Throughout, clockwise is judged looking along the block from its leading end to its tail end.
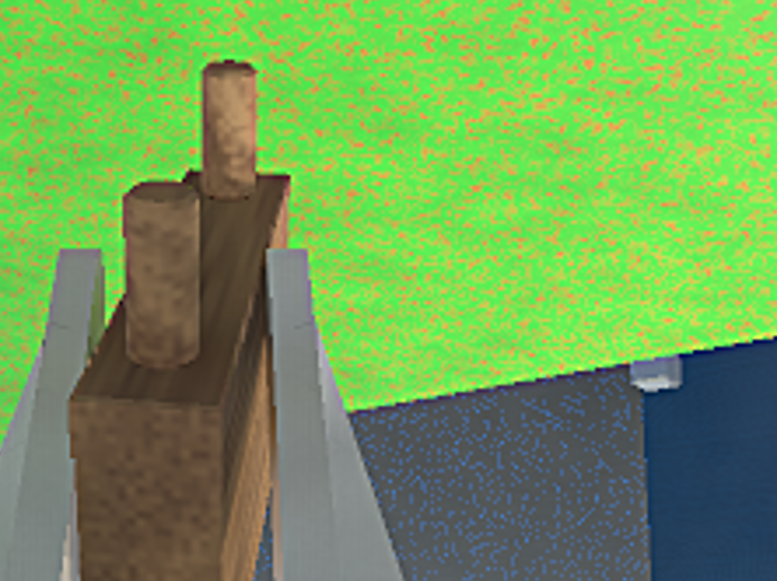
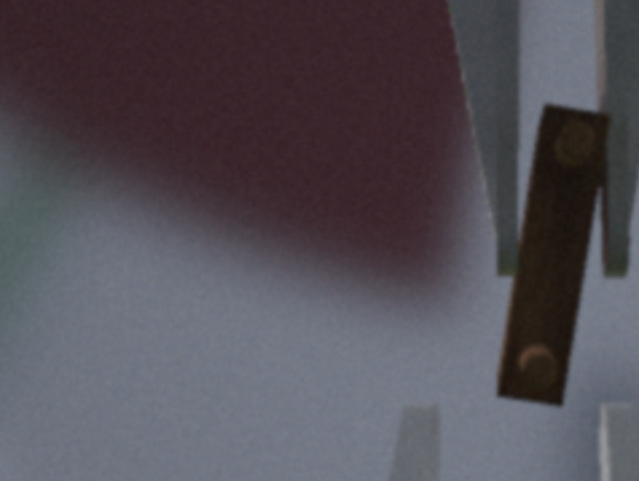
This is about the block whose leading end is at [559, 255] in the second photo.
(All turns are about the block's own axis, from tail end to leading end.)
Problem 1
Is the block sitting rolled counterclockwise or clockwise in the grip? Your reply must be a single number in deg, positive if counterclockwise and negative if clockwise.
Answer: -9
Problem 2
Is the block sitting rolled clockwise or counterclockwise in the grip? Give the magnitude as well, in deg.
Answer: 9 degrees clockwise
